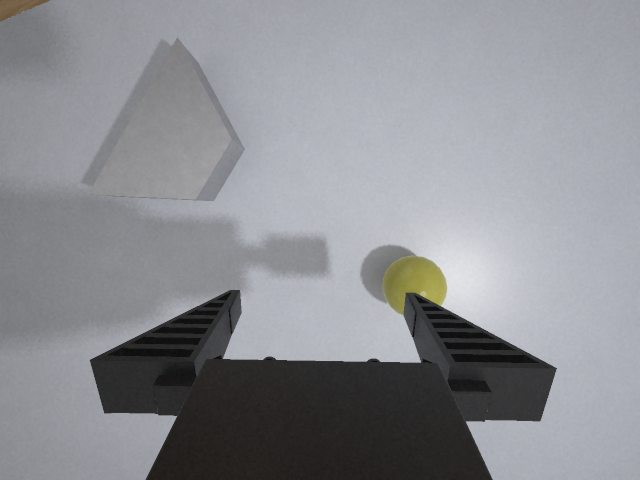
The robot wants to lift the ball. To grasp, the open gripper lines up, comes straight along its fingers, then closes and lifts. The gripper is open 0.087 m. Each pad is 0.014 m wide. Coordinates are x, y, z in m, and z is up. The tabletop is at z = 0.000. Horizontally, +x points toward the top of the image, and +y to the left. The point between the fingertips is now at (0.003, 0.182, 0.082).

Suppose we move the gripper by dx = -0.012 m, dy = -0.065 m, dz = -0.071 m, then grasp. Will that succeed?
Yes.
